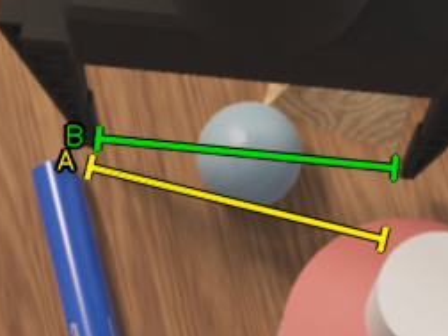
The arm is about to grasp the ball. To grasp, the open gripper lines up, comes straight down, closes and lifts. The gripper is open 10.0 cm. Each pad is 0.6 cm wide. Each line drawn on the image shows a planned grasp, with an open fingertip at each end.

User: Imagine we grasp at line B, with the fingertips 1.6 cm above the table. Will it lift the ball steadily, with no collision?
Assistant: Yes
